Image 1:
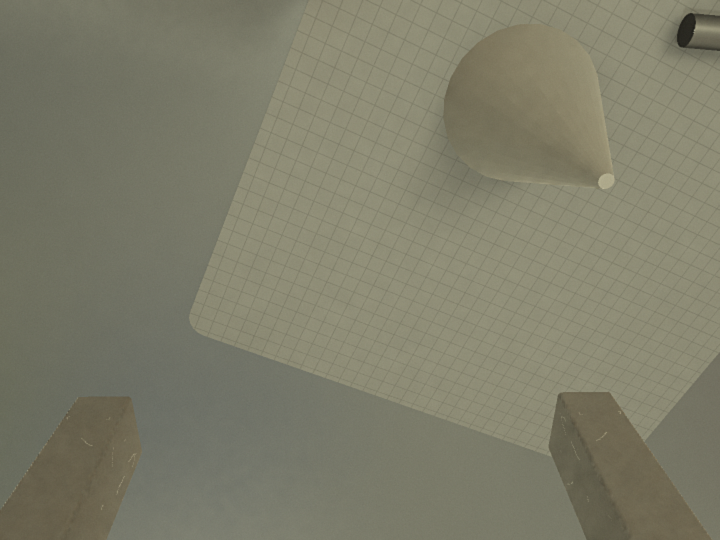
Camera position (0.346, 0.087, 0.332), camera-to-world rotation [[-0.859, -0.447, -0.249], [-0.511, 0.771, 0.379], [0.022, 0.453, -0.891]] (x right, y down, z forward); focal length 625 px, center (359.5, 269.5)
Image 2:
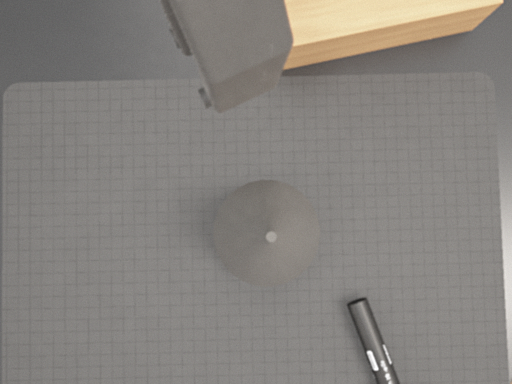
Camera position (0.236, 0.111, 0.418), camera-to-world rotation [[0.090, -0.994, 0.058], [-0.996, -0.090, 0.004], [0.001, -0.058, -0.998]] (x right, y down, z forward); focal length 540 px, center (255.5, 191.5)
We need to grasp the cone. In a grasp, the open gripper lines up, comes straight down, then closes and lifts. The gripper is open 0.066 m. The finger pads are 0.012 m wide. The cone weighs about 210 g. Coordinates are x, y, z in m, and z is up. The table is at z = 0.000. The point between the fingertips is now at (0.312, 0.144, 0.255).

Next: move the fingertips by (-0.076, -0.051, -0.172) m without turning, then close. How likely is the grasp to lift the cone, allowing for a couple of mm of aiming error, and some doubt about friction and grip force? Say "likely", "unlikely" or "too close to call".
too close to call

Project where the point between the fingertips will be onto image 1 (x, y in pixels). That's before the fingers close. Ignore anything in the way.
(571, 124)

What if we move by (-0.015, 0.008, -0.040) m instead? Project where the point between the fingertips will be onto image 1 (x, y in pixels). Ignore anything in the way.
(387, 355)

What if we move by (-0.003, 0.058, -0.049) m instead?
(243, 453)
